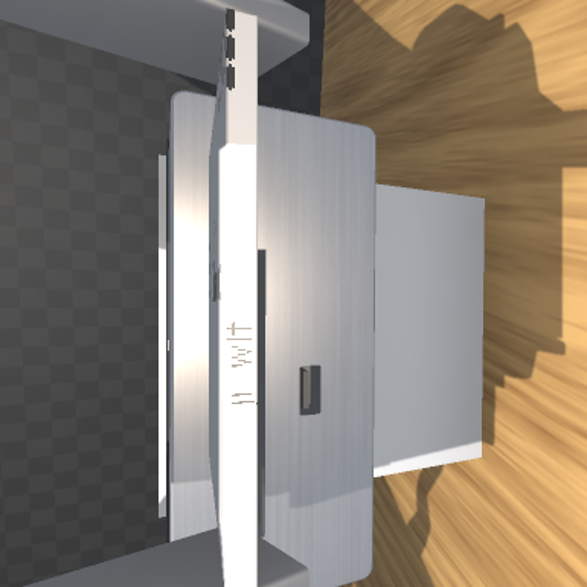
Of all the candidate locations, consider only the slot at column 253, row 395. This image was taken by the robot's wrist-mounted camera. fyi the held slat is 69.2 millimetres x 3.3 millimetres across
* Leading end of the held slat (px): (217, 306)
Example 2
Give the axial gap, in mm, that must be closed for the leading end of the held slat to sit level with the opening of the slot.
Unclear when looking along the axis: probably 0 to 4 mm. A look from the side would help.
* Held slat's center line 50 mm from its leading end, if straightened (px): (245, 314)
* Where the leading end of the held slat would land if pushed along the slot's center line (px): (216, 306)
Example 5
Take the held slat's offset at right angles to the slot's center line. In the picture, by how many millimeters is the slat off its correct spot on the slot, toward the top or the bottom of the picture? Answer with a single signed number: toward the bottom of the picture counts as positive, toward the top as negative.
-22 mm
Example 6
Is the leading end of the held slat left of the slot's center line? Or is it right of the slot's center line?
Left
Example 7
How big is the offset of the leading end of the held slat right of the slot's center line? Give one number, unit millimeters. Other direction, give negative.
-8
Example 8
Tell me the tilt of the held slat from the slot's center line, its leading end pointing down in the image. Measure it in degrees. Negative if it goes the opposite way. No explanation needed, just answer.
1.4
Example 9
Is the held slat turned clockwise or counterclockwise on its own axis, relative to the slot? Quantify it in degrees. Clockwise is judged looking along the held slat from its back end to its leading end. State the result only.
0.0°
